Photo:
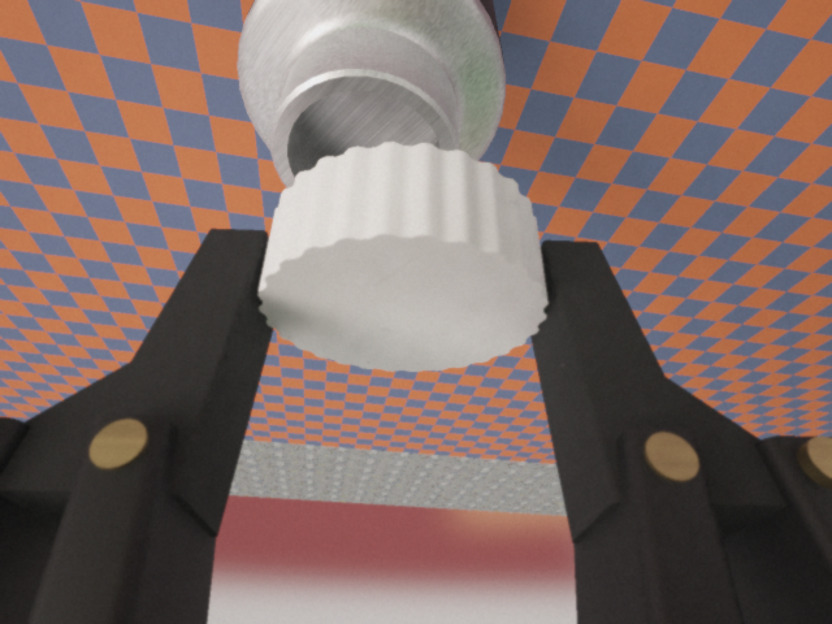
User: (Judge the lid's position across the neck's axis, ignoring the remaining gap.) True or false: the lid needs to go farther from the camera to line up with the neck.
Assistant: True
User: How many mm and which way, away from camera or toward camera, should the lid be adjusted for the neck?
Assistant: 2 mm away from the camera.
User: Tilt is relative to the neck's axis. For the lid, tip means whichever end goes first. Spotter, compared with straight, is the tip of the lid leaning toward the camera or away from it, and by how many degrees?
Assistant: Toward the camera, 6.9°
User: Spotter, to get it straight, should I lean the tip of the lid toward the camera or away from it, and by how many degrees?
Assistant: Away from the camera, 6.9°
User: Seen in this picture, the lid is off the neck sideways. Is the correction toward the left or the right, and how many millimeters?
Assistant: Toward the left, 8 mm
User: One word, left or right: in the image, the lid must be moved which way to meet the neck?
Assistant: left
